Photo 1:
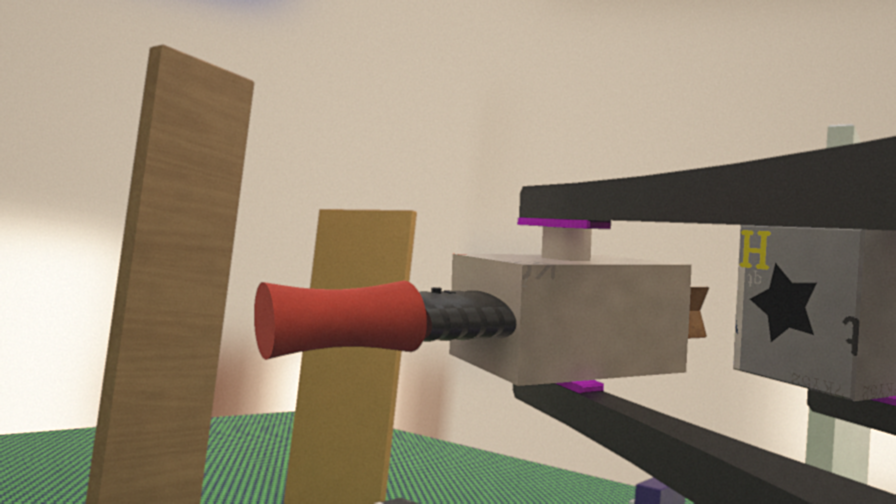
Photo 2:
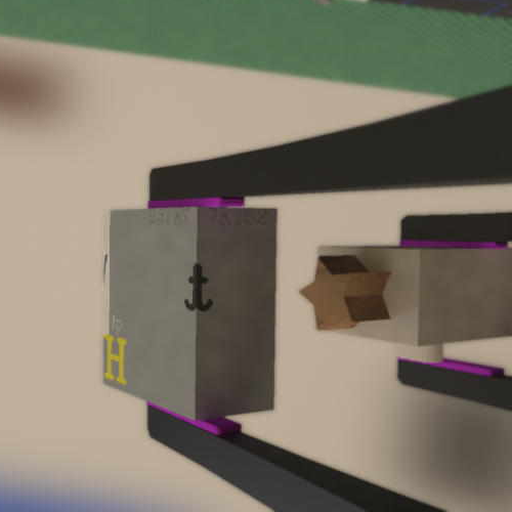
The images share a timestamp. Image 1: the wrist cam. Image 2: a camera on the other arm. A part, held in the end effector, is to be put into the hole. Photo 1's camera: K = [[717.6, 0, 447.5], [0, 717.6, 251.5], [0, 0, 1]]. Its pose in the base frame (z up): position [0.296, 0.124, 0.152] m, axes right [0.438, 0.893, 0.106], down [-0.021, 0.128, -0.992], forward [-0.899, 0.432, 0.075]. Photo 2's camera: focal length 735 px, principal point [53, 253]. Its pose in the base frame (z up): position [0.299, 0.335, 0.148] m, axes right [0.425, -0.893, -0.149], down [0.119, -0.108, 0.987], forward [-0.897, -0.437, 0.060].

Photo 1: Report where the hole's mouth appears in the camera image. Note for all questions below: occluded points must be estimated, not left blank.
[784, 304]
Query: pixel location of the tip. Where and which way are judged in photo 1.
[684, 307]
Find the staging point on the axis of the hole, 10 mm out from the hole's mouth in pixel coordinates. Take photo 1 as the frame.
[749, 305]
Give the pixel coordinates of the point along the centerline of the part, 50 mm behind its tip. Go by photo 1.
[442, 314]
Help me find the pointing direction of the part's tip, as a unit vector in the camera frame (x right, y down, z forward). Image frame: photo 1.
[0.91, 0.01, 0.41]
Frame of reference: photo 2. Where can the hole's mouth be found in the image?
[216, 300]
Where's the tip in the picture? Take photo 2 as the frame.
[326, 294]
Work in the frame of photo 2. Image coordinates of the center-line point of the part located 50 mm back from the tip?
[486, 286]
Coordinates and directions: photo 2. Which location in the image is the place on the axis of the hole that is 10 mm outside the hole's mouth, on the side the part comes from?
[259, 297]
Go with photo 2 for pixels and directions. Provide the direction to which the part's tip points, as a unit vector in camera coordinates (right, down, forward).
[-0.89, 0.01, -0.45]
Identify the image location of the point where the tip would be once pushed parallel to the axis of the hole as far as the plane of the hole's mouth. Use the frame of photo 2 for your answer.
[215, 300]
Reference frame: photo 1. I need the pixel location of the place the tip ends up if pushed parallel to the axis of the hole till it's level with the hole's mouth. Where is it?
[783, 303]
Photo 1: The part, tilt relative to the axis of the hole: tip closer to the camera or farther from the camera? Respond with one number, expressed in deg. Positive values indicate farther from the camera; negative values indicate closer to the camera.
-2
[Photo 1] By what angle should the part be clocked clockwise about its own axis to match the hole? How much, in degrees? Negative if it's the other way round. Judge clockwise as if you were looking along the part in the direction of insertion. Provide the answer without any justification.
0
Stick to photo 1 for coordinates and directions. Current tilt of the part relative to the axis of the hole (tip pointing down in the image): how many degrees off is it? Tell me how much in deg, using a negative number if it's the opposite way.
0
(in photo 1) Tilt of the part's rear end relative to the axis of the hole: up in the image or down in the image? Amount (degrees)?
0°
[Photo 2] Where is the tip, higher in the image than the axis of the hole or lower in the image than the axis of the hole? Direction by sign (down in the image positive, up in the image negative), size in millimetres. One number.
0.0
